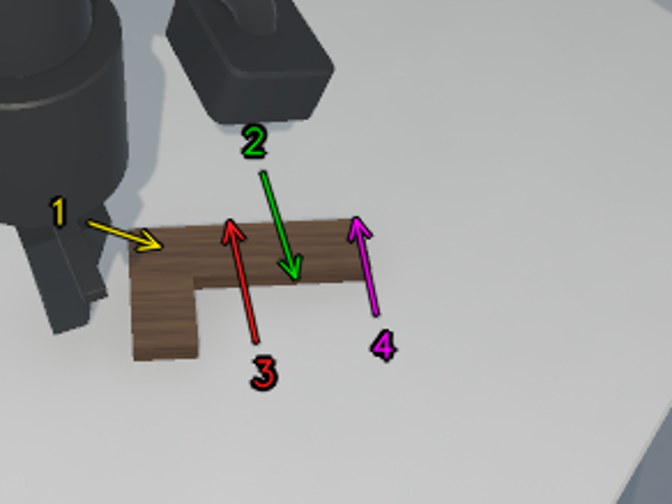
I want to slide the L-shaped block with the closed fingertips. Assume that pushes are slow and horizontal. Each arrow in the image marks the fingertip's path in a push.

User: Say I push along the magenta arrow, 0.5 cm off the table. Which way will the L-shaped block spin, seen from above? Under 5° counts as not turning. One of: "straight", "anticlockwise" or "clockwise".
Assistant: anticlockwise

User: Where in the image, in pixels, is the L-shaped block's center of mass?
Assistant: (227, 270)

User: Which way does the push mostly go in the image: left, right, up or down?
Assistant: up
